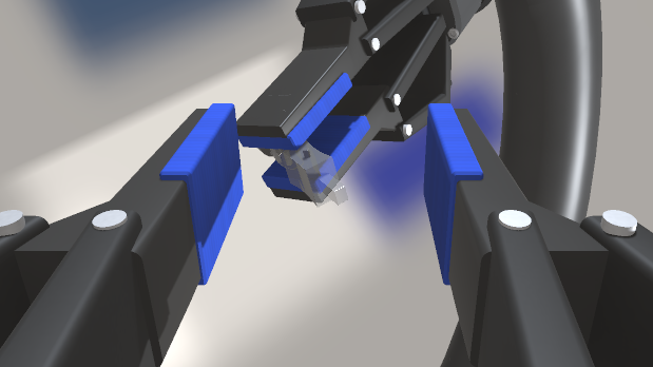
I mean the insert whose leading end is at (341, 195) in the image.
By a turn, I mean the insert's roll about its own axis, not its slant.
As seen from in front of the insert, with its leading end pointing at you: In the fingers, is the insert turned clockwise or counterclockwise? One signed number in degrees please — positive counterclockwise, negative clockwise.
-9

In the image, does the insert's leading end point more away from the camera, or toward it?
toward

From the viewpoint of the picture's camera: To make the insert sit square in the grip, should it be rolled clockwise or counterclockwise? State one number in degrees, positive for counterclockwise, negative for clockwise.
9

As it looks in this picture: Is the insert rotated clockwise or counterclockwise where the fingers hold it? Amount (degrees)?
9° clockwise
